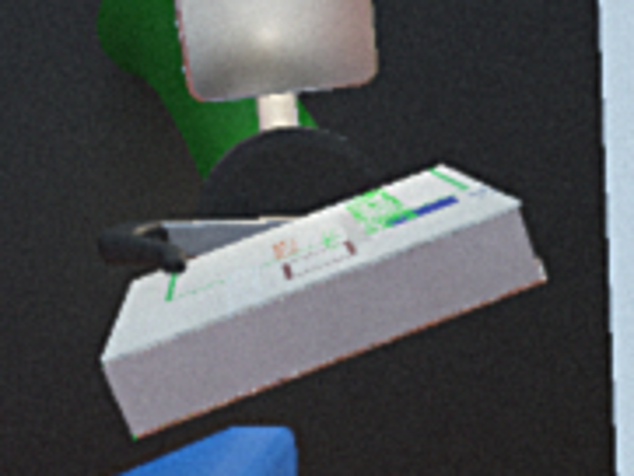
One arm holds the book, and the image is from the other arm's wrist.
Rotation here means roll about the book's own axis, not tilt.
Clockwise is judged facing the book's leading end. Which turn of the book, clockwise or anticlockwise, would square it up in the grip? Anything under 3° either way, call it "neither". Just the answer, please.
Clockwise

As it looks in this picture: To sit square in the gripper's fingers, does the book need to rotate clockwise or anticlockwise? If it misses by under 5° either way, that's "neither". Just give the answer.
Clockwise
